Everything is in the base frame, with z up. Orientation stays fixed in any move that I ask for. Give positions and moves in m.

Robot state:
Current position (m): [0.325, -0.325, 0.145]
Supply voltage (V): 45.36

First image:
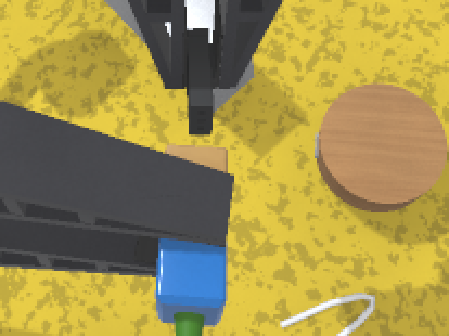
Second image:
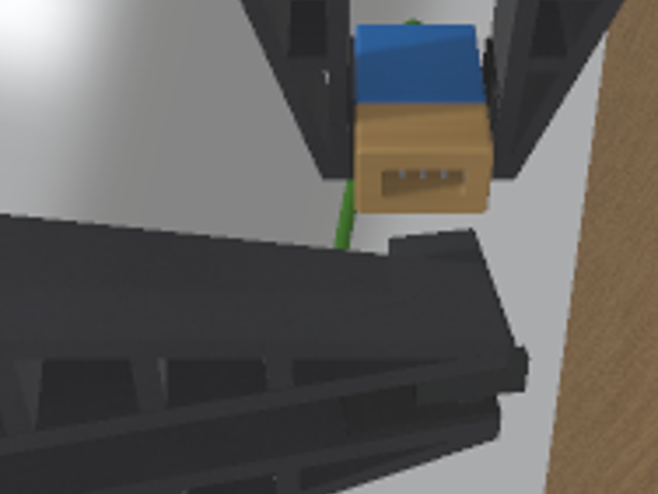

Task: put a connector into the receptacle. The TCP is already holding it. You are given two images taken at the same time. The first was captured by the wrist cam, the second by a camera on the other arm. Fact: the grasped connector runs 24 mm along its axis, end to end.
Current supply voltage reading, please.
45.36 V

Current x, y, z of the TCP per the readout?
[0.325, -0.325, 0.145]
